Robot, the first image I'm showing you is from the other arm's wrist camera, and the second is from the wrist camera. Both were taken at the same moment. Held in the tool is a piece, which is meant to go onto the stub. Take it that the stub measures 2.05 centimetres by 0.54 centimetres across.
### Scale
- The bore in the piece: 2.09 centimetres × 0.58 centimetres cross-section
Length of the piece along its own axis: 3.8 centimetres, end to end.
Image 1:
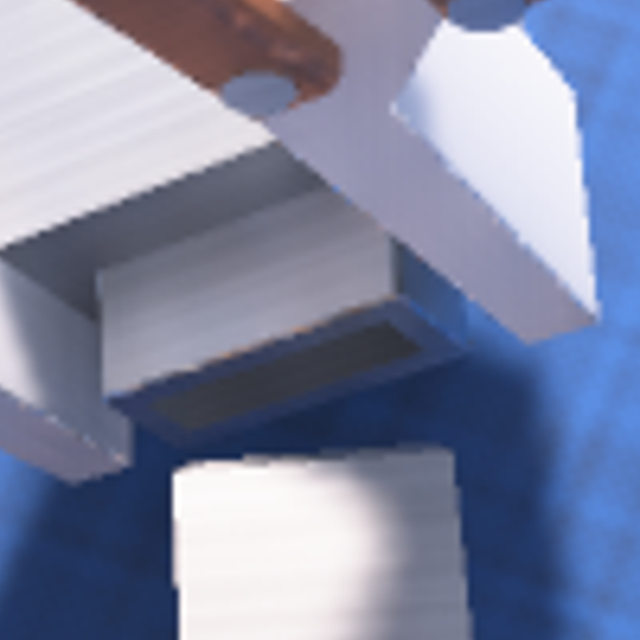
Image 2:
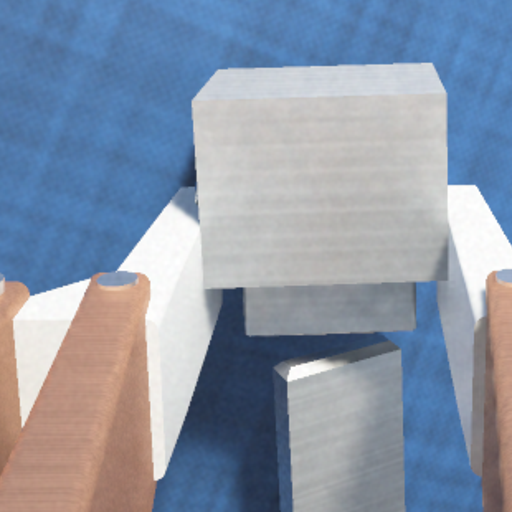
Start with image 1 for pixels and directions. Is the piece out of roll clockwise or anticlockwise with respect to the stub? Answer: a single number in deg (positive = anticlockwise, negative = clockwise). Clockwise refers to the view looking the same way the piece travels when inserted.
-28
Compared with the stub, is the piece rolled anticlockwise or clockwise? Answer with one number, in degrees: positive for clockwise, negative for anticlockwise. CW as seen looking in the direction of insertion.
28
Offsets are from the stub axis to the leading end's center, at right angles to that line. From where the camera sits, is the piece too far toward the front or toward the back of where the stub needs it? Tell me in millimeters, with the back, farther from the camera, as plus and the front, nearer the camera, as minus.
-1.5 mm
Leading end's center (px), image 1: [284, 377]
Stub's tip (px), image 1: [313, 461]
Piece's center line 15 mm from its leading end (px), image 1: [272, 206]
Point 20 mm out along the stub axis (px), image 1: [296, 230]
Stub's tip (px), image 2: [337, 350]
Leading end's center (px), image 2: [331, 319]
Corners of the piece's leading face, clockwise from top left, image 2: [252, 307], [412, 302], [417, 331], [244, 337]
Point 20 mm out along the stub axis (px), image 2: [333, 232]
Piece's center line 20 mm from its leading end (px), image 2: [327, 197]
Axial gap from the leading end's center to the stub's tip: 6.3 mm
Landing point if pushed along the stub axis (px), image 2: [333, 356]
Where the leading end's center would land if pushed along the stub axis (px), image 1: [290, 453]
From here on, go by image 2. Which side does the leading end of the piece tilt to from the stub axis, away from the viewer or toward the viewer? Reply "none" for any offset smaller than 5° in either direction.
none
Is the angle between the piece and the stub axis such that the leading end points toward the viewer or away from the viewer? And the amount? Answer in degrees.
0°
